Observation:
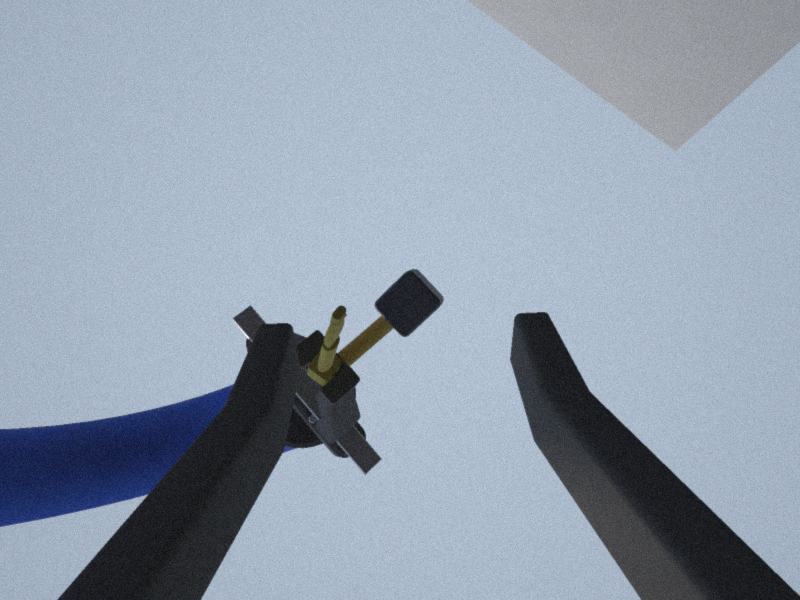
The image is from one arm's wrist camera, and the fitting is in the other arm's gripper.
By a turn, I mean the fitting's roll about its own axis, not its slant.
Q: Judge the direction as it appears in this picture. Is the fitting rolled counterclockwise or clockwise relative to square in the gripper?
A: Counterclockwise
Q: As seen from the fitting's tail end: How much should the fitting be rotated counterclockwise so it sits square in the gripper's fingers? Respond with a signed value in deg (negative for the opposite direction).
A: +12
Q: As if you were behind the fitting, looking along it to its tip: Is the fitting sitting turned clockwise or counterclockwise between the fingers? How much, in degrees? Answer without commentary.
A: 12 degrees clockwise
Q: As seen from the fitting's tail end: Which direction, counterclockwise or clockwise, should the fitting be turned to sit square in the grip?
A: Counterclockwise
